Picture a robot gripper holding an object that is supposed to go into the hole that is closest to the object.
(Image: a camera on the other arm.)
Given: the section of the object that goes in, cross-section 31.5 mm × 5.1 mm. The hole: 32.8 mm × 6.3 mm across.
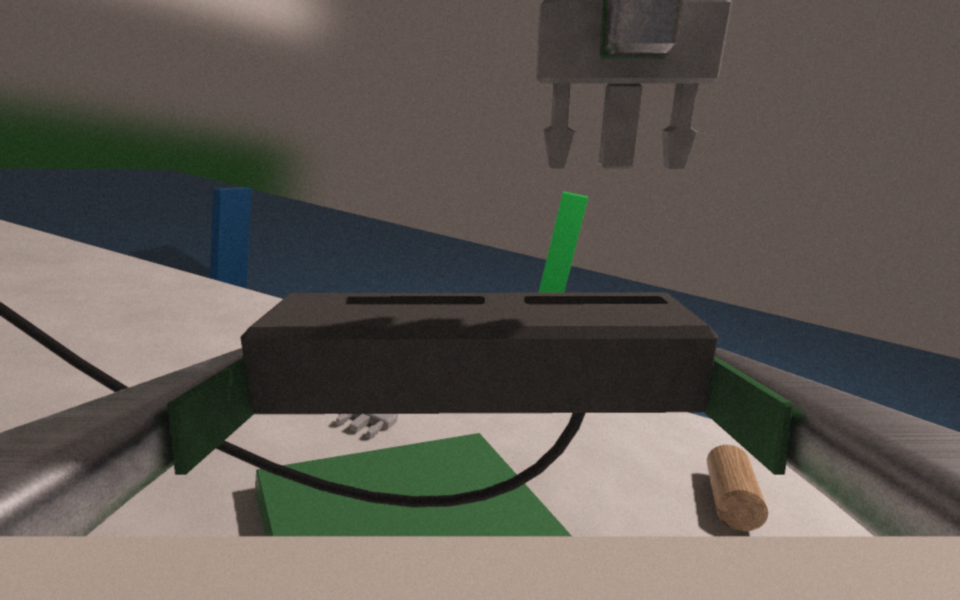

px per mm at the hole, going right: 4.4

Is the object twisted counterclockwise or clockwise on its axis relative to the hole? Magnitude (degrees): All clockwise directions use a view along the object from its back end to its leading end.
clockwise, 3°

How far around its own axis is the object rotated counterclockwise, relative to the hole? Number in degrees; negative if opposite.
-3
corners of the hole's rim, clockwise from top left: [522, 296], [660, 295], [670, 304], [525, 304]

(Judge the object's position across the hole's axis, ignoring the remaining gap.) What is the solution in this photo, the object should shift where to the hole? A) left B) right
A
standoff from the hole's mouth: 29.7 mm
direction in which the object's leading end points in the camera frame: [0.00, 0.91, 0.41]
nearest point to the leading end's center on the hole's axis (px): [604, 167]
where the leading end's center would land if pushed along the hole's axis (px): [604, 297]
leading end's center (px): [614, 166]
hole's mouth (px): [594, 299]

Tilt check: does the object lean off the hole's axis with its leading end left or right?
left

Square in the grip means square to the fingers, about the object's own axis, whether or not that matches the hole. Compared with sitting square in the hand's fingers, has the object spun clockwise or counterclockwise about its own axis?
clockwise
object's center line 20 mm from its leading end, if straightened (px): [623, 65]

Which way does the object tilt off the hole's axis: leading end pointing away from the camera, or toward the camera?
away

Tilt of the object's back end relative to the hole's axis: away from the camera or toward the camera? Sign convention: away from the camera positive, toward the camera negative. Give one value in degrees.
-6
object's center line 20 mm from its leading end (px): [626, 64]
